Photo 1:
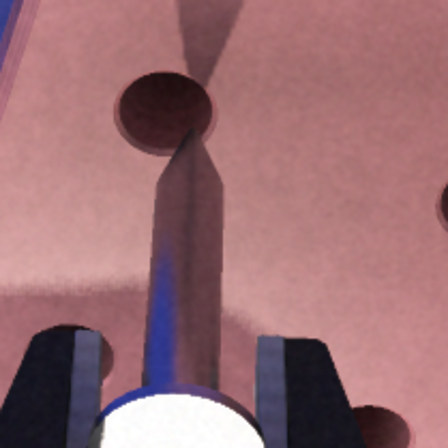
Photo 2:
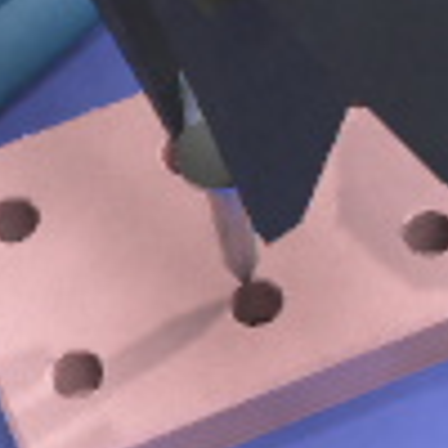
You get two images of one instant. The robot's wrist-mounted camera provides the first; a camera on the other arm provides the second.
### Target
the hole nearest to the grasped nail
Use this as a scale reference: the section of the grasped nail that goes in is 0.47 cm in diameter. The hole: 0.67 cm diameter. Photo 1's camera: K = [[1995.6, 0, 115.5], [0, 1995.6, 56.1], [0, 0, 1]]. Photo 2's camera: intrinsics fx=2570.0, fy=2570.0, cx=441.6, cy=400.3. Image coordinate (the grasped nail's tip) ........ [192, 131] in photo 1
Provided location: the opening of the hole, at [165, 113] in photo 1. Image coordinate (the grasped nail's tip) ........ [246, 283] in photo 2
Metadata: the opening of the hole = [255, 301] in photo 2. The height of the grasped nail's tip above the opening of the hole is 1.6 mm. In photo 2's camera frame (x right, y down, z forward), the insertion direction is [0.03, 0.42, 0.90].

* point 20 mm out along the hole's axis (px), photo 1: [152, 291]
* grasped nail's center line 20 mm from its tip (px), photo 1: [183, 313]
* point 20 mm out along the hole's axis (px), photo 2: [239, 226]
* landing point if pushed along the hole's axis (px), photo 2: [247, 289]
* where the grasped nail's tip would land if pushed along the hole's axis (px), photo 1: [193, 119]

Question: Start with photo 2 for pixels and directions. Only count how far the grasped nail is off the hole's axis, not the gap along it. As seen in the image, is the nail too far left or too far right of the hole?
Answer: Too far left

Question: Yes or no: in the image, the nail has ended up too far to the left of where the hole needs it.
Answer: Yes

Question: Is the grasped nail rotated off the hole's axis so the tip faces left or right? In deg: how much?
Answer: 0°

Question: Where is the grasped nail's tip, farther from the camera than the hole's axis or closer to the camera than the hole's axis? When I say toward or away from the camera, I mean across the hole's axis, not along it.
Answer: farther

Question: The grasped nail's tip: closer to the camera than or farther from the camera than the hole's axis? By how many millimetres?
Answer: 2.0 mm farther

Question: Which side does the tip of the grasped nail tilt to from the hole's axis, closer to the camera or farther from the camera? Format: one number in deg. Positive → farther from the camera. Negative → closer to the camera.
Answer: 0
